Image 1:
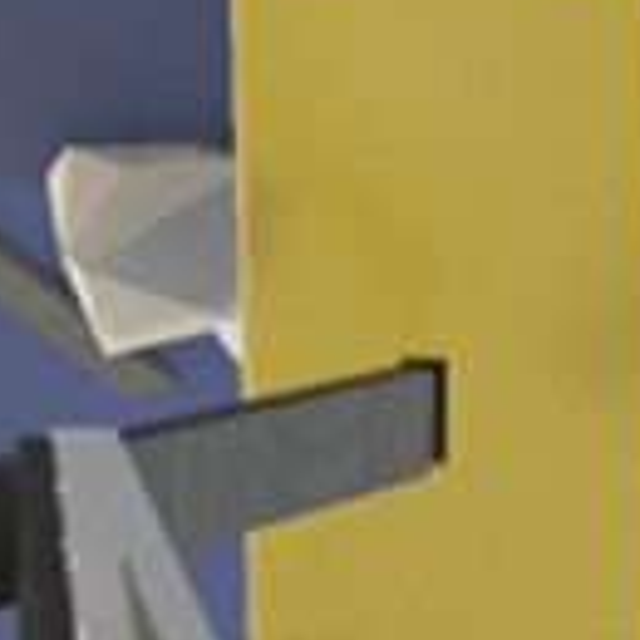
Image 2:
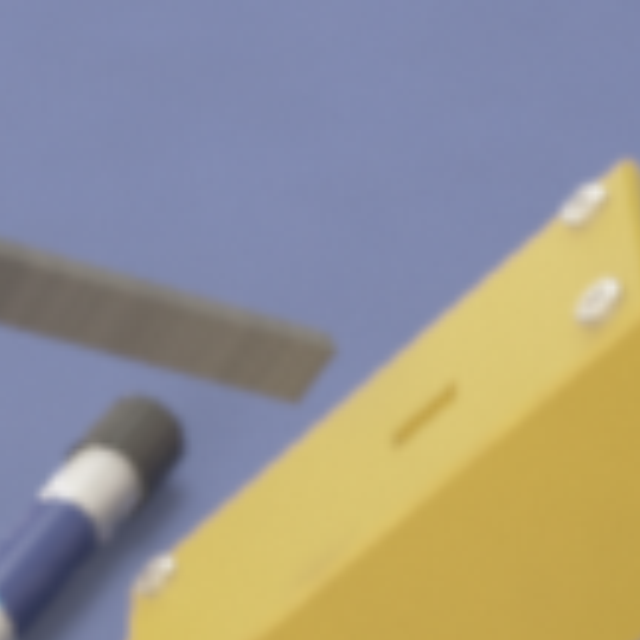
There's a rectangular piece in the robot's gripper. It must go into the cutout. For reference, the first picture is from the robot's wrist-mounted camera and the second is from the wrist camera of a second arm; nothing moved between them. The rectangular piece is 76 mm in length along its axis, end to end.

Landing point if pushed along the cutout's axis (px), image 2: [395, 441]
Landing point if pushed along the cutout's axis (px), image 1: [420, 360]
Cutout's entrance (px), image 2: [424, 415]
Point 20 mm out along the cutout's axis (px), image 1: [413, 521]
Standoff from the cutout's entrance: 1.18 cm
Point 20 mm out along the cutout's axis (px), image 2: [284, 291]
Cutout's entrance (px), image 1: [423, 410]
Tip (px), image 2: [313, 369]
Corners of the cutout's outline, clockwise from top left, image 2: [393, 432], [455, 379], [456, 398], [393, 451]
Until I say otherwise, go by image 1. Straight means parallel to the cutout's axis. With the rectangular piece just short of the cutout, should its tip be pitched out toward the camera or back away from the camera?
Out toward the camera
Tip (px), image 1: [414, 420]
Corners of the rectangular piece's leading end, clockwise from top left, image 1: [399, 364], [433, 370], [429, 476], [396, 469]
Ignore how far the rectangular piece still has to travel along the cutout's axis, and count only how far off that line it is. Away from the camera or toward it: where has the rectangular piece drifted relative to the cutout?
Toward it
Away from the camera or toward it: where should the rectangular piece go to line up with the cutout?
Away from it
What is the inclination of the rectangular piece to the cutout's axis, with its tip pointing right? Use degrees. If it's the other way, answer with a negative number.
25
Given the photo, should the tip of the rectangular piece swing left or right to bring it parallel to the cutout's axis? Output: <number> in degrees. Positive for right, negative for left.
-25
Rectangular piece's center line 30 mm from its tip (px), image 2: [66, 300]
